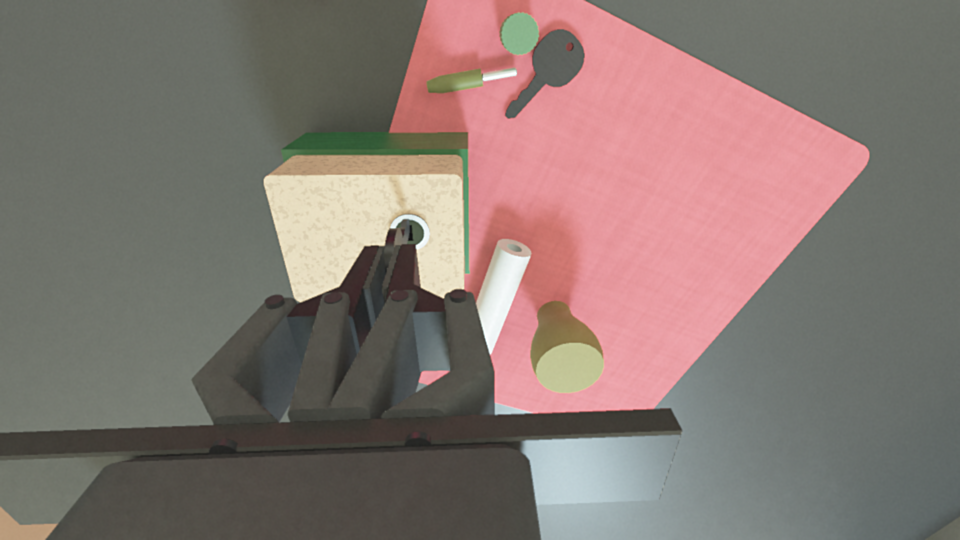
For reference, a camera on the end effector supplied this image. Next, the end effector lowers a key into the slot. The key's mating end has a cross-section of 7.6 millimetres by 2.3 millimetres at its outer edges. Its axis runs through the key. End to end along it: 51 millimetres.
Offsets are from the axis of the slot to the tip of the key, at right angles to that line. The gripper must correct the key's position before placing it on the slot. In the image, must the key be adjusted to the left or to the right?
To the right

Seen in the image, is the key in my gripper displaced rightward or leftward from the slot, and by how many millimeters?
Leftward, 2.7 mm

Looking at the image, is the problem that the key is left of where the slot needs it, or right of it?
It's left of it.

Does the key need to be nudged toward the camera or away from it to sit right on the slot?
Away from it

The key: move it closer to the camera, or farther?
Farther
